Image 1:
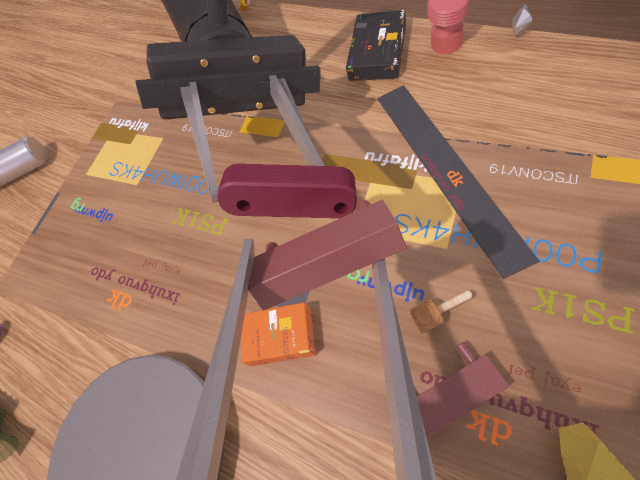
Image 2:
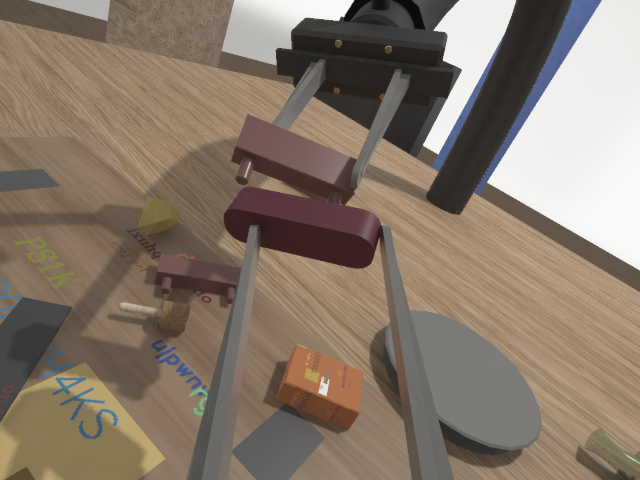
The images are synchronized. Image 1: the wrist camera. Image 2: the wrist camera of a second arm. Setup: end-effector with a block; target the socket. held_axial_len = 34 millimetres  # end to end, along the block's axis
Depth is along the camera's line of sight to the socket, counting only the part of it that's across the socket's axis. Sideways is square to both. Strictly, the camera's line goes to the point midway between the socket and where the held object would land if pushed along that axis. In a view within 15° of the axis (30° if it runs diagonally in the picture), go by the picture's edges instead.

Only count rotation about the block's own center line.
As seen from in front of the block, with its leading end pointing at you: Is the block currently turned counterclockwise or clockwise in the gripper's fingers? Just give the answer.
clockwise
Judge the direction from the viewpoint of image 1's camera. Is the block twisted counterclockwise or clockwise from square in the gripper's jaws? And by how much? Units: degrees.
counterclockwise, 26°
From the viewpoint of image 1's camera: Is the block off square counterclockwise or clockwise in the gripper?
counterclockwise
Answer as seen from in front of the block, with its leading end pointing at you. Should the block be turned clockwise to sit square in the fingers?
no
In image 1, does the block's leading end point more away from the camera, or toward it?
away
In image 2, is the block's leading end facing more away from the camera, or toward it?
toward
